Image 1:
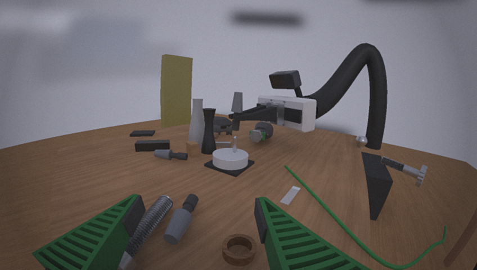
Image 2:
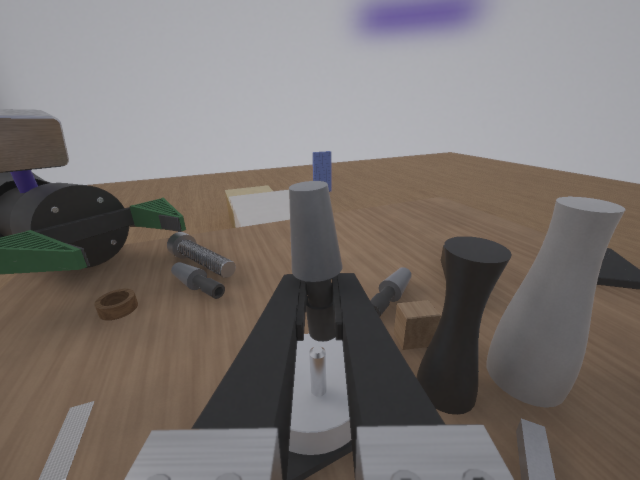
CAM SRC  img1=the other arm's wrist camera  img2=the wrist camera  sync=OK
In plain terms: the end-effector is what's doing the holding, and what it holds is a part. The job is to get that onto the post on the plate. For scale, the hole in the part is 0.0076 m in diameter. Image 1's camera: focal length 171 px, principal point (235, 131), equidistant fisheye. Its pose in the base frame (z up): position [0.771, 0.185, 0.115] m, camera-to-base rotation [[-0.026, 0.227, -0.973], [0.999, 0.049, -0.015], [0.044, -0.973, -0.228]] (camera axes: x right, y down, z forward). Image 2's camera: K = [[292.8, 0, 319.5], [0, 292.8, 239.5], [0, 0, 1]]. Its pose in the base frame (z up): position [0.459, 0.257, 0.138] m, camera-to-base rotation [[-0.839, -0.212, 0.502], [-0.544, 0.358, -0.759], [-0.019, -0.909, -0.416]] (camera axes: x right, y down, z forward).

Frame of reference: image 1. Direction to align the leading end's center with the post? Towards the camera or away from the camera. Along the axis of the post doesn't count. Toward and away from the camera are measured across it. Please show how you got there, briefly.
Image 1: leading end at (235, 129), post at (235, 136)
Image 2: leading end at (323, 331), post at (317, 349)
Let g be the gap along the axis, d the offset away from image 1's camera, and s the offset to the right in image 1
s ≈ -0.8 mm
In image 1 it looks 10.8 mm out along the axis: 0.97 g + 0.26 d = 10.8
In image 2 it looks 2.8 mm across the axis (right is positive): 0.83 d - 0.56 s = 2.8
Solving: g = 10.4 mm, d = 2.8 mm
Final answer: Towards
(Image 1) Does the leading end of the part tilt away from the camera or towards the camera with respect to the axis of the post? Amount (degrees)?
3° away
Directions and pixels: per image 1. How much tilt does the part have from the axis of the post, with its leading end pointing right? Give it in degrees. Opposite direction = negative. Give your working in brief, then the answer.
Leading end at (235, 129)
50 mm back along its center line: (237, 98)
If it were straight, that would be at (236, 97)
The difference has a component of 1.2 px right
At about 0.66 px/mm, that's 1.2 / 0.66 = 1.8 mm
Its top leans asin(1.8 / 50) = 2° that way, so its leading end points left
Final answer: -2
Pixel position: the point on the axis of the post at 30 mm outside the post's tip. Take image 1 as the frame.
(236, 117)
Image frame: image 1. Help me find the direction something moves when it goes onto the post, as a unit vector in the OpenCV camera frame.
[-0.04, 0.97, 0.23]
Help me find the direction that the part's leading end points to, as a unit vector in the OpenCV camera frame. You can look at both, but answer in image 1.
[-0.08, 0.96, 0.29]
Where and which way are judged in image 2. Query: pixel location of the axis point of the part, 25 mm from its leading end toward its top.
(318, 278)
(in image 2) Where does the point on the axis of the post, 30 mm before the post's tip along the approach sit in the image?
(315, 289)
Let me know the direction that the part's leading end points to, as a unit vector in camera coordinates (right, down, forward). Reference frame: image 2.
[0.09, 0.91, 0.41]
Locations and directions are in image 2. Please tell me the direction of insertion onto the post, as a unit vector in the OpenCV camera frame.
[0.02, 0.91, 0.42]
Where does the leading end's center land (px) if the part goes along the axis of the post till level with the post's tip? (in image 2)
(324, 350)
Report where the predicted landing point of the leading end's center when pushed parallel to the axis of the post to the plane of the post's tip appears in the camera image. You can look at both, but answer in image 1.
(235, 136)
